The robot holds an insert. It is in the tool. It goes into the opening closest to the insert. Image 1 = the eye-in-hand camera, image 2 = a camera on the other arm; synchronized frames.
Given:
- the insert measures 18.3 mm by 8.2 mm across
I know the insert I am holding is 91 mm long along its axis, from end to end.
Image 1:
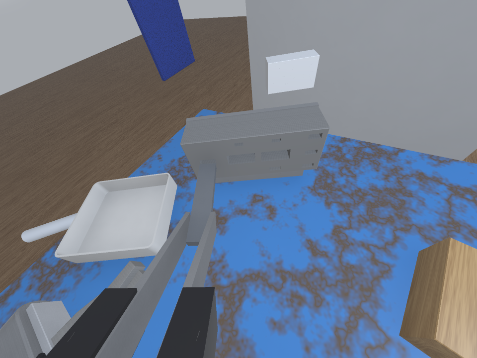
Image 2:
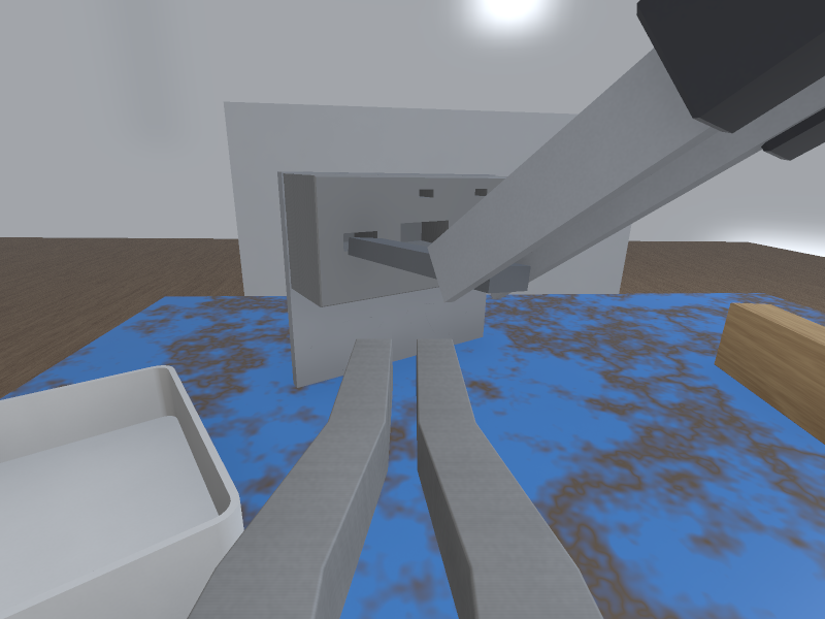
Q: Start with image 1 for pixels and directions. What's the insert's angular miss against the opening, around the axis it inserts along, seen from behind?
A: 6.1 degrees clockwise

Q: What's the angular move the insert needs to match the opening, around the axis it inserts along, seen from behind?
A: 6.1 degrees counterclockwise

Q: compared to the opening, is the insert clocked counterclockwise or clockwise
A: clockwise

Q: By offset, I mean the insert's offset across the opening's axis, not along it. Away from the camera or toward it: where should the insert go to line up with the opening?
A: Toward it

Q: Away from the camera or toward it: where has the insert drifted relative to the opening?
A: Away from it

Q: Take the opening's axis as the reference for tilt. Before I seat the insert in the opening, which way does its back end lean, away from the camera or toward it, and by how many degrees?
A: Toward the camera, by 2.4 degrees.
